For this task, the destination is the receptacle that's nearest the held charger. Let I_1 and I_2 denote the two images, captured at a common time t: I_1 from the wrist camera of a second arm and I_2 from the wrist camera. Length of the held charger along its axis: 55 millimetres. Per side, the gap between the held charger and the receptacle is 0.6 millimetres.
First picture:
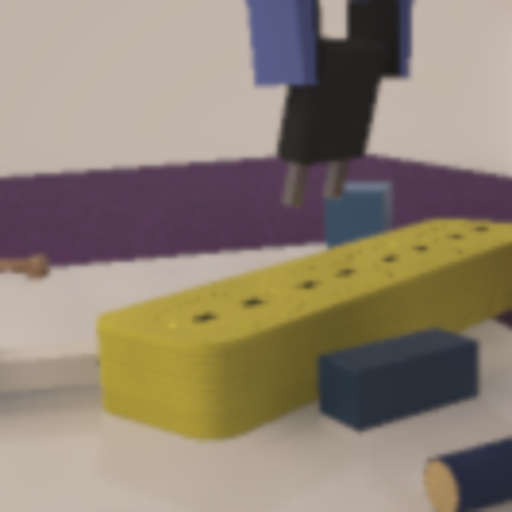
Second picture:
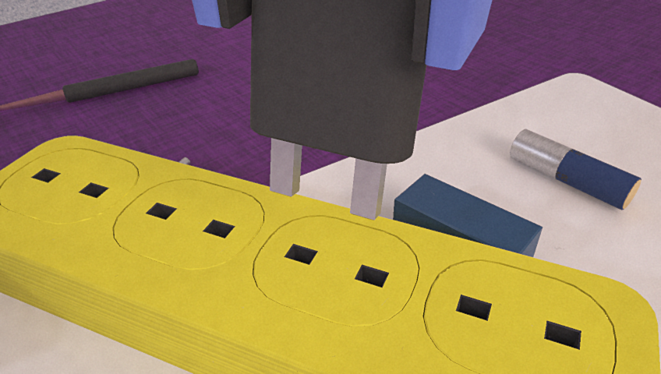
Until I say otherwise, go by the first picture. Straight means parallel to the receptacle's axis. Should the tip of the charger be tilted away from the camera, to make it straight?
No
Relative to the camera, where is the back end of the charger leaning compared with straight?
Toward the camera
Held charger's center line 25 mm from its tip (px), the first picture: (326, 131)
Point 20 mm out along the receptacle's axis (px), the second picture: (334, 212)
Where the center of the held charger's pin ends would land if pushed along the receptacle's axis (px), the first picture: (315, 276)
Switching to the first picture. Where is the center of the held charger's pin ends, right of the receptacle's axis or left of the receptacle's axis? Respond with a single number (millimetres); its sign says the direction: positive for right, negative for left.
-4
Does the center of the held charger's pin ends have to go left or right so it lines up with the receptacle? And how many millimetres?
4 mm right
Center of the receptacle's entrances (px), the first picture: (327, 278)
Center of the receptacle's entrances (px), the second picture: (335, 264)
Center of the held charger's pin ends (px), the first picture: (313, 200)
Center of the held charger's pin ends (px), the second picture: (323, 203)
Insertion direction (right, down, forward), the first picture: [0.03, 0.98, 0.20]
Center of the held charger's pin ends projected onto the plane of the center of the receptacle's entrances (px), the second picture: (326, 278)
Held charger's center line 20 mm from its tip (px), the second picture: (329, 125)
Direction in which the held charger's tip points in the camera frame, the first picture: [-0.18, 0.92, 0.35]
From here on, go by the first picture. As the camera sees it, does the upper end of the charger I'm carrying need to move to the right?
No
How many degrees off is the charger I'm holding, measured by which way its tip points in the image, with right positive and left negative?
-12°
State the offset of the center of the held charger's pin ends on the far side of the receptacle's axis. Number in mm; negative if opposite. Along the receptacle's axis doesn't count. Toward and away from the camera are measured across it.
4
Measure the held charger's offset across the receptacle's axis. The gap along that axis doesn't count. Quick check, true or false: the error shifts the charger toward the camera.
False
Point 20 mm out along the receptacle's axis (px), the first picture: (325, 222)
